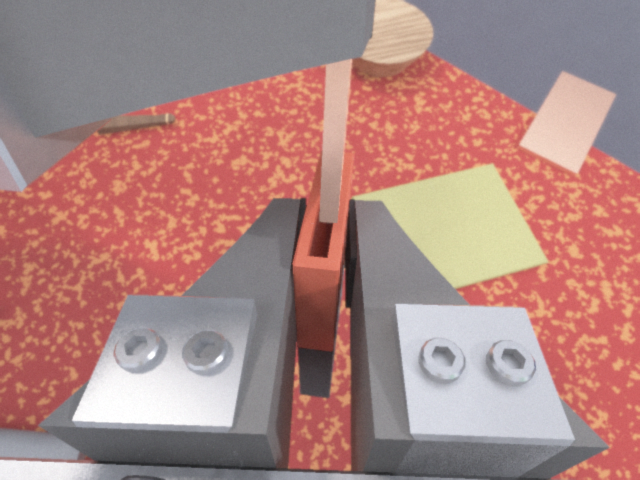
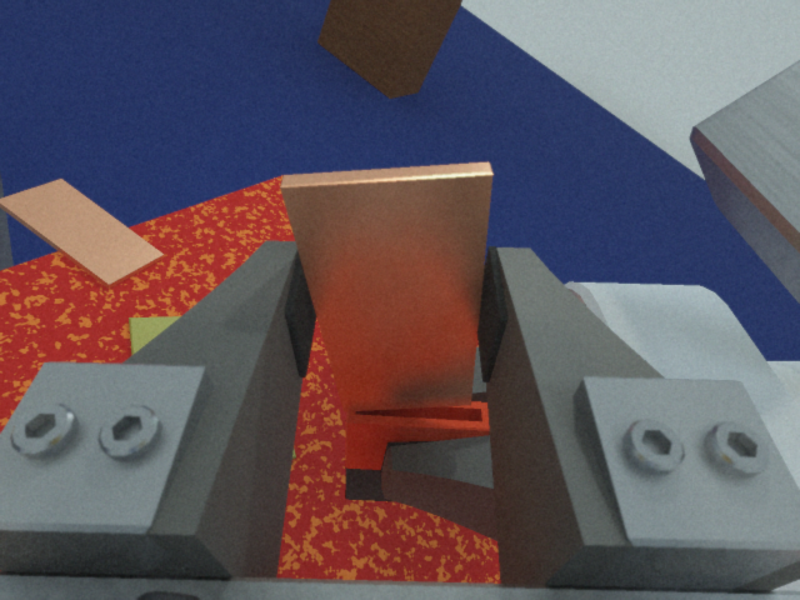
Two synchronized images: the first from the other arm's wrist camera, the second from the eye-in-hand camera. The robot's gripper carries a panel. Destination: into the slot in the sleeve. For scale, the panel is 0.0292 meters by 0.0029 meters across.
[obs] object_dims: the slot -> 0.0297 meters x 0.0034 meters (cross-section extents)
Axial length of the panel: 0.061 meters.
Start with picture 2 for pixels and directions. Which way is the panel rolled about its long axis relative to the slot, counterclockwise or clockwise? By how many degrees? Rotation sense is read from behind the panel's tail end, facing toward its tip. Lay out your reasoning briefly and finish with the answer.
Across its tip, its midline runs from (344, 406) to (470, 400)
Matched to the slot, that would run from (344, 404) to (470, 402)
So it's rolled about 2° counterclockwise
So: Counterclockwise, 2°

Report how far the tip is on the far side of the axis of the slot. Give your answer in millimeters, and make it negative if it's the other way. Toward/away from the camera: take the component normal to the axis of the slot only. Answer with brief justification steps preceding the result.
Picture 2: tip at (406, 403), slot at (419, 411)
Picture 1: tip at (334, 180), slot at (328, 199)
Let g be the gap along the axis, d the offset away from picture 2's camera, and s the offset to the right in picture 2
s ≈ -3.2 mm
In picture 2 it looks 1.1 mm out along the axis: 0.5 g + 0.87 d + 0.02 s = 1.1
In picture 1 it looks 3.6 mm out along the axis: 0.78 g - 0.18 d - 0.6 s = 3.6
Solving: g = 2.2 mm, d = 0.1 mm
So: +0.1

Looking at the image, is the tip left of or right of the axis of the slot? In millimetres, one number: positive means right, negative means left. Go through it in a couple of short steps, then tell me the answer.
Tip at (406, 403), slot at (419, 411)
Gap along the axis ≈ 2.2 mm
Pushed straight in, it lands at (406, 408)
Its miss has a component of 13.7 px left
Scale that way ≈ 4.28 px/mm
Offset = 13.7 / 4.28 = 3.2 mm
So: -3.2

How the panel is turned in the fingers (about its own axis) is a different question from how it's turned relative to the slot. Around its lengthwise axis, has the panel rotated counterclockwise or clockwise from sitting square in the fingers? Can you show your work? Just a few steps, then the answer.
Across its tip, its midline runs from (344, 406) to (470, 400)
Square in the fingers, that would run from (344, 404) to (470, 402)
So it's rolled about 2° counterclockwise
So: Counterclockwise

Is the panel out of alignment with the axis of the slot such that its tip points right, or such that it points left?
Right

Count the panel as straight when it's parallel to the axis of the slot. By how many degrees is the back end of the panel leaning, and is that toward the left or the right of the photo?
8°, toward the left.
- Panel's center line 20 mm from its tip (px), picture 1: (341, 67)
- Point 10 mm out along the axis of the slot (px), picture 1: (329, 153)
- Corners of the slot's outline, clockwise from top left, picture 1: (328, 155), (344, 156), (327, 258), (306, 255)
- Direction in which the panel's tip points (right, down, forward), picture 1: [-0.04, 0.80, 0.60]
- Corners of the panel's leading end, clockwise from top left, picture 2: (344, 401), (469, 394), (470, 405), (343, 412)
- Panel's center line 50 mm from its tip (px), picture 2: (391, 237)
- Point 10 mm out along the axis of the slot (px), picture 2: (424, 388)
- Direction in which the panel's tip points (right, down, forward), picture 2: [0.06, 0.67, 0.74]
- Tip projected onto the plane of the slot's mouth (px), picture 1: (333, 189)
